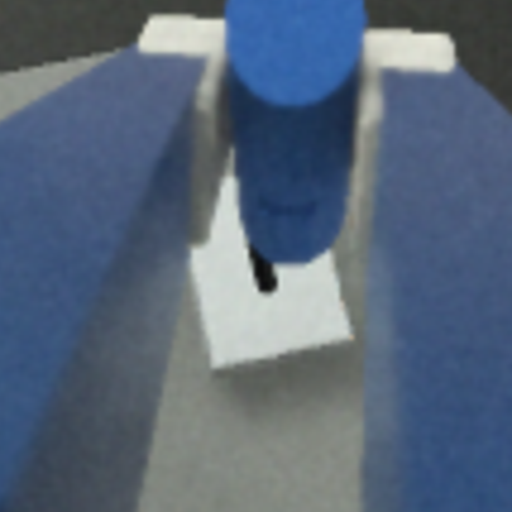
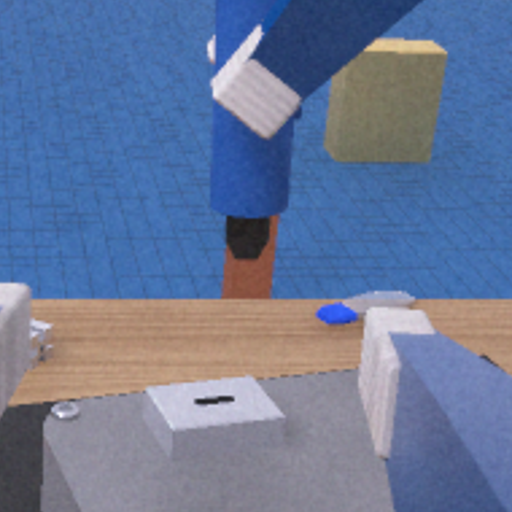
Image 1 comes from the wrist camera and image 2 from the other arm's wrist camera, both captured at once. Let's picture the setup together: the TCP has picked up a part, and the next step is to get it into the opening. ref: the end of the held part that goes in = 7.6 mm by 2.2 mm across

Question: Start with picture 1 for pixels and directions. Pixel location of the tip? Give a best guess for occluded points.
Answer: (292, 231)

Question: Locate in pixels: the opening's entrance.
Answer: (261, 261)

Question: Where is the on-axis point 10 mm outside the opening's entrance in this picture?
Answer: (268, 239)

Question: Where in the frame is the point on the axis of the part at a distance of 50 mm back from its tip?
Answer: (294, 23)

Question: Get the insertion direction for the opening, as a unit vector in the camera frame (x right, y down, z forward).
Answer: [-0.06, 0.27, 0.96]

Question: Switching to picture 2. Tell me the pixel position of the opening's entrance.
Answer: (214, 400)

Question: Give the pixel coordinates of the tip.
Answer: (246, 258)

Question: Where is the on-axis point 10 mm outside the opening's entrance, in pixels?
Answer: (218, 351)

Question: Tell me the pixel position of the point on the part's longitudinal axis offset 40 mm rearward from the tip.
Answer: (258, 26)

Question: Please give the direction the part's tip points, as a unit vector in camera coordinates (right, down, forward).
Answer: [-0.01, 0.83, 0.56]

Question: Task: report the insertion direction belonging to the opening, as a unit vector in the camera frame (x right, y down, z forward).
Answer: [-0.06, 0.87, 0.48]

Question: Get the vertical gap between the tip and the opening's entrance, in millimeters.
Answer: 28 mm

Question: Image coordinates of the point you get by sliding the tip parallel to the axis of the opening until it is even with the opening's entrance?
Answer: (232, 398)

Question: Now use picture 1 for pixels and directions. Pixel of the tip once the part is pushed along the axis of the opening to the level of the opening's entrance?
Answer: (270, 292)

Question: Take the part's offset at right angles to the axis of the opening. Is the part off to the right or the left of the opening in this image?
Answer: The right

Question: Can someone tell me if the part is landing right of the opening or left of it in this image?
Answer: It's landing right of it.

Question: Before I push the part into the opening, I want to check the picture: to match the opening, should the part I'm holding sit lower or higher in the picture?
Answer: higher

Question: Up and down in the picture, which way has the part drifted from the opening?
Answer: Down

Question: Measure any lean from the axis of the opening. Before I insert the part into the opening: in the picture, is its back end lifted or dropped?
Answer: Lifted

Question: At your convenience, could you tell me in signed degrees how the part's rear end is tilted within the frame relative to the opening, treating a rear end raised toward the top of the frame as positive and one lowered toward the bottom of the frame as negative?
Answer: +3°

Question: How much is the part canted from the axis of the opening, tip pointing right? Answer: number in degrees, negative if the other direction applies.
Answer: 5

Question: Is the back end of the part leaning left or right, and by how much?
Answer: Left, 5°

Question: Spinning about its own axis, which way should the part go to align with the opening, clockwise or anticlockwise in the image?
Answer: It should go anticlockwise.

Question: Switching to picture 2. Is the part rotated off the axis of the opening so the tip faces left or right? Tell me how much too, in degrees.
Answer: right, 2 degrees

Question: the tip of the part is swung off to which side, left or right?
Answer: right

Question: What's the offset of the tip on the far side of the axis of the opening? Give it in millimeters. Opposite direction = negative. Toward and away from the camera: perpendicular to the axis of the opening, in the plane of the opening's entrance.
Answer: 2

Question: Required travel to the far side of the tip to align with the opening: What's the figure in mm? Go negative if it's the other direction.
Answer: -2
